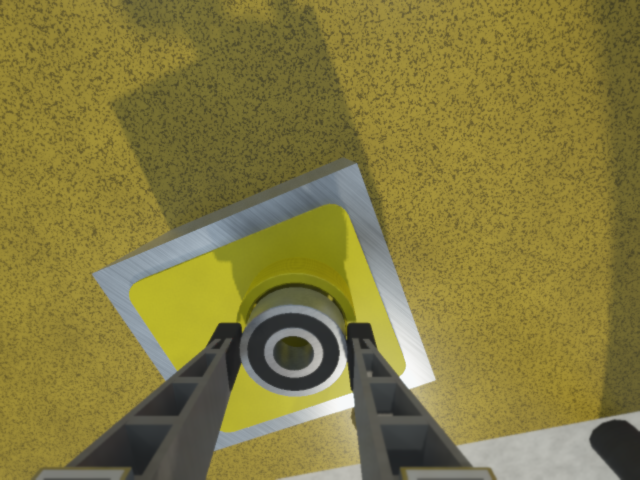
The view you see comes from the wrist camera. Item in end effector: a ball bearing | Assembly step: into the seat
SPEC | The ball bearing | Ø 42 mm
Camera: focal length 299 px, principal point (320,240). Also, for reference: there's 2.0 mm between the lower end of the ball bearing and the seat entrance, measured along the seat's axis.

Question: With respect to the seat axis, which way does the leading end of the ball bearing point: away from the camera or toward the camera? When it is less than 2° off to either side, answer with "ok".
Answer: ok
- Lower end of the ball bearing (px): (296,331)
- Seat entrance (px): (296,329)
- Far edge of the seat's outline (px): (291,369)
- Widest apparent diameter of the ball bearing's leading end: 97 px
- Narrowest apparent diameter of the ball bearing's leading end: 83 px
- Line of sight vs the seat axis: 34°
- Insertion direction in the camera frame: [0.00, -0.30, 0.96]
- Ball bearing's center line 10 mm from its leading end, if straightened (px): (294,346)
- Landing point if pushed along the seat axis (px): (297,328)
